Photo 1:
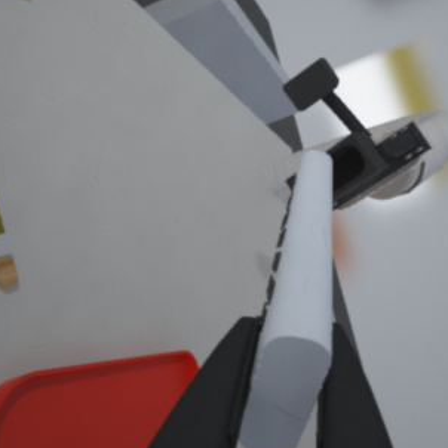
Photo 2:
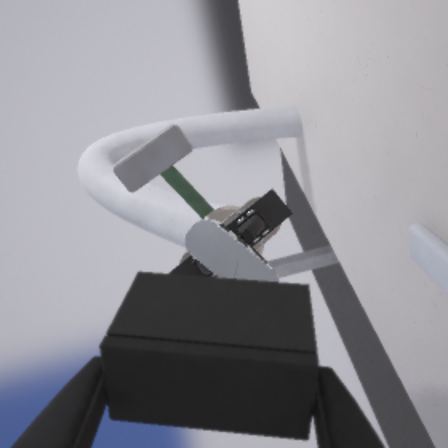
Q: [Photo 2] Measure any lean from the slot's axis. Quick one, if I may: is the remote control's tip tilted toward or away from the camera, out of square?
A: Toward

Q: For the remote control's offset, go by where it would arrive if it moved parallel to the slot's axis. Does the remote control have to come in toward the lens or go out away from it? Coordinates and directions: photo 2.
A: in
